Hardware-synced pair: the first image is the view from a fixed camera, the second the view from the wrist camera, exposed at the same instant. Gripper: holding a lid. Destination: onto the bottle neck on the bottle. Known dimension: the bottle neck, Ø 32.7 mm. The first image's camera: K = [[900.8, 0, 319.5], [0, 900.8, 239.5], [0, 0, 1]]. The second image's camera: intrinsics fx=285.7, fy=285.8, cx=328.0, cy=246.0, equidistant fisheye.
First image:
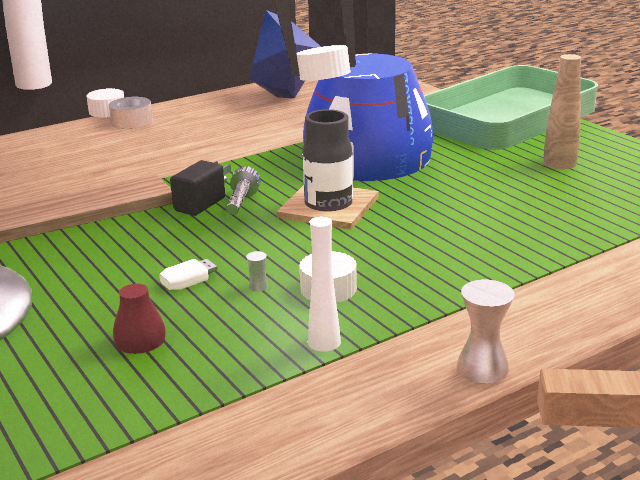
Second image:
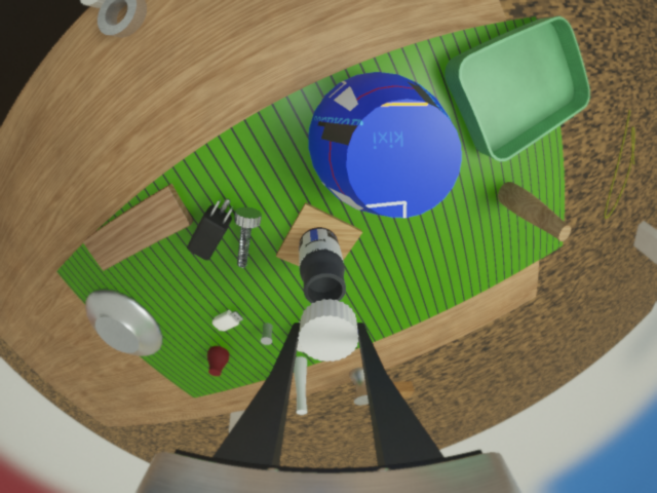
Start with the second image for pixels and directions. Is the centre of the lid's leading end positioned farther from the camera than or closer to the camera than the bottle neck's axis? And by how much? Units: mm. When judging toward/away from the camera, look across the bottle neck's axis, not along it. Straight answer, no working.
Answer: Farther, 1.0 mm
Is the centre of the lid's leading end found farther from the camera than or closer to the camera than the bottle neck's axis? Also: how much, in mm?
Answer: Farther, 1.0 mm
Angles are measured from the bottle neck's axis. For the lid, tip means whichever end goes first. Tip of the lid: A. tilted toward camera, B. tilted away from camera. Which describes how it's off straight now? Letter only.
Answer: B
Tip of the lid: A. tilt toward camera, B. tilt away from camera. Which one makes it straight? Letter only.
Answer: A
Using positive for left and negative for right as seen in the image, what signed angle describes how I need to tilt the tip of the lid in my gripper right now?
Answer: 4.6°
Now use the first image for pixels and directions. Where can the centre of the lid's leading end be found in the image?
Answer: [325, 75]
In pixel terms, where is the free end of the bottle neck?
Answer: [326, 116]
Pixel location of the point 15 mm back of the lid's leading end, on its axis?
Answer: [322, 54]
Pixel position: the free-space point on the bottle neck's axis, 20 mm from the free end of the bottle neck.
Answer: [326, 90]
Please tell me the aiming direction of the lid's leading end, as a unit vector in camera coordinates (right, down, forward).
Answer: [0.14, 0.94, 0.32]
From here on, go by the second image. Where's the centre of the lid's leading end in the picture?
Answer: [328, 322]
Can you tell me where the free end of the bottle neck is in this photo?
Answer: [325, 291]
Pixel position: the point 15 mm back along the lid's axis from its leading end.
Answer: [328, 336]
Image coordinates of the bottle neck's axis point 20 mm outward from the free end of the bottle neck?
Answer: [327, 309]
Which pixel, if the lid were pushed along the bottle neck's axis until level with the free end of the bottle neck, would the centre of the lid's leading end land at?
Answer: [324, 292]
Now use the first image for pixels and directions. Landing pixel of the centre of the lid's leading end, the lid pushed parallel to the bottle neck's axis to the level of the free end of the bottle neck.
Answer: [326, 116]
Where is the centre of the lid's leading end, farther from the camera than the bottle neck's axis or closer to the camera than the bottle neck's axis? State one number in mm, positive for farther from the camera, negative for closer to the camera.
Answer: -1.1
